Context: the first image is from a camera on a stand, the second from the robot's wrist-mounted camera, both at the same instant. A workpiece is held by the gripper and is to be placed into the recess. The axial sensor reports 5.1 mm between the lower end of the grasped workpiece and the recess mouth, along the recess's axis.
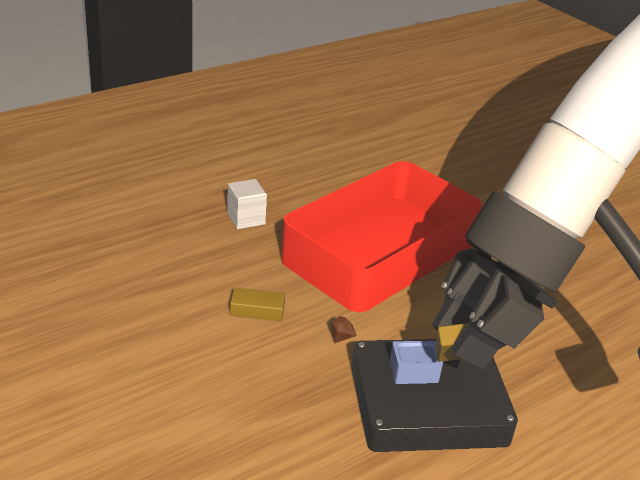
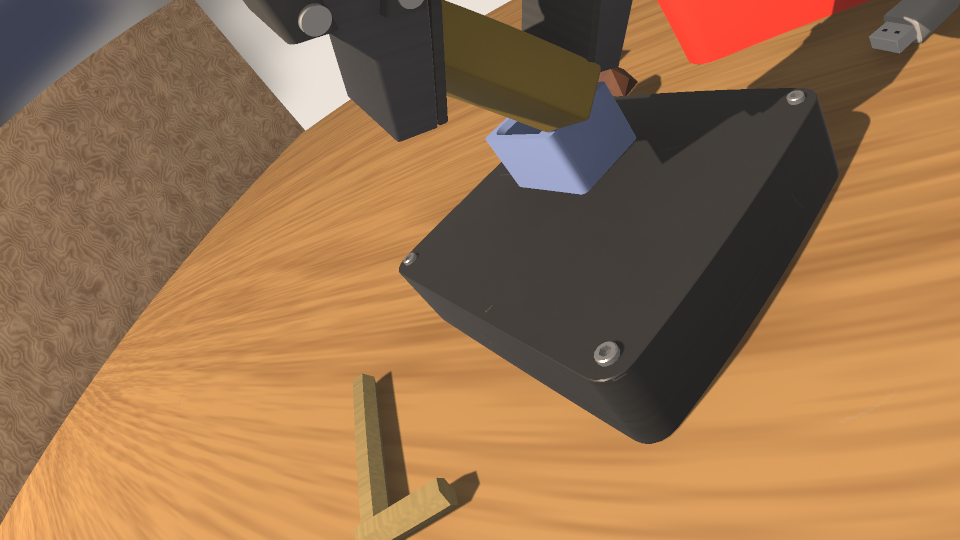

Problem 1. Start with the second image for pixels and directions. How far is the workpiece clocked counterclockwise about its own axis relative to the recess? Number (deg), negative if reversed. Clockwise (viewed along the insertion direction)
-0.4

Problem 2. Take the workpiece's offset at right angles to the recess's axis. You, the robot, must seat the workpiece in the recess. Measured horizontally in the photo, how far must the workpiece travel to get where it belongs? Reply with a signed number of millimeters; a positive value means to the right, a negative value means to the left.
-8 mm

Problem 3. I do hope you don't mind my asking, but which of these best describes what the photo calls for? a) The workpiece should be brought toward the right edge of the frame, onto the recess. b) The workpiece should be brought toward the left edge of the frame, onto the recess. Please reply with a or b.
b

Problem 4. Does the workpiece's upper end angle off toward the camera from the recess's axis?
Yes

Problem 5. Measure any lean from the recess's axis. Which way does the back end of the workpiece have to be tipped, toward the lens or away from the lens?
Away from the lens

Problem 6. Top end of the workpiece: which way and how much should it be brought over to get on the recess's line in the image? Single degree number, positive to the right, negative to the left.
32.4°

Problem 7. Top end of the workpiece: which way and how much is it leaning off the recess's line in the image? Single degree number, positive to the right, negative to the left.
-32.4°

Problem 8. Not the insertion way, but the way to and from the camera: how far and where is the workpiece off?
21 mm too close to the camera

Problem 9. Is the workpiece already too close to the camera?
Yes
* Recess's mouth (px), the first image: (417, 352)
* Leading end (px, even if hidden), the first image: (450, 351)
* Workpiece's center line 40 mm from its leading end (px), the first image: (455, 335)
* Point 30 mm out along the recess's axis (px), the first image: (423, 320)
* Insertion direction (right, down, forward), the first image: [-0.08, 0.81, 0.58]
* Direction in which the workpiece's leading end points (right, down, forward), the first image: [0.06, 0.38, 0.92]
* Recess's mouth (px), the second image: (541, 111)
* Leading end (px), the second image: (573, 101)
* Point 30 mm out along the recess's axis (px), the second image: (479, 20)
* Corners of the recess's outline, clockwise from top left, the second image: (497, 131), (536, 96), (590, 89), (548, 129)
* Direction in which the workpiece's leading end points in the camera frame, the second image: [0.91, 0.24, 0.34]
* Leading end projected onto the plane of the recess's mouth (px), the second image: (584, 118)
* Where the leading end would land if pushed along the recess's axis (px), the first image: (449, 356)

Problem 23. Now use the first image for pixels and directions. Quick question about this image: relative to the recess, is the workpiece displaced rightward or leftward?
It's displaced rightward.

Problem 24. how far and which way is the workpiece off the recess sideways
22 mm right
